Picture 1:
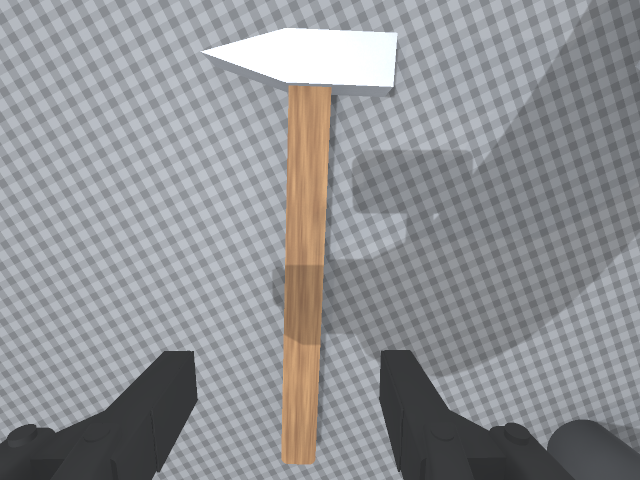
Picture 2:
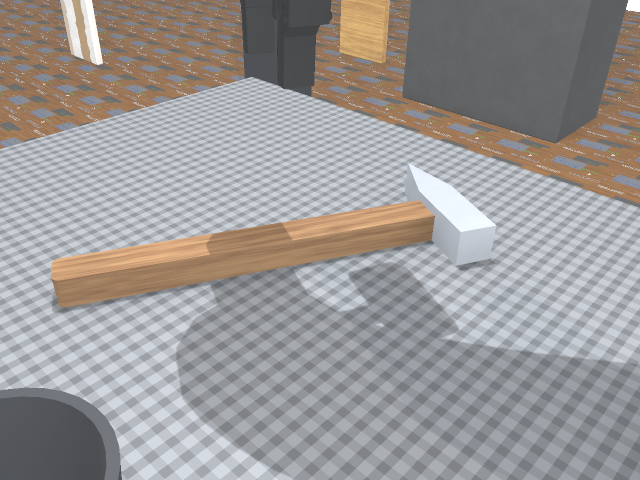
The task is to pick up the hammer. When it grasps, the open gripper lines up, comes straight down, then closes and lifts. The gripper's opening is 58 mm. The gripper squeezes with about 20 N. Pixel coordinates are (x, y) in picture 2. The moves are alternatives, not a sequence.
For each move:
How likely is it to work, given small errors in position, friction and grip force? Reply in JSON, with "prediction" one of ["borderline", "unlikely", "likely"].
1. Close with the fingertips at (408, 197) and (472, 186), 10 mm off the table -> {"prediction": "borderline"}
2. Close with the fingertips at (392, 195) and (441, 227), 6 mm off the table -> {"prediction": "unlikely"}
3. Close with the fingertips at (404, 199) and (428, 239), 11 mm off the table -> {"prediction": "unlikely"}
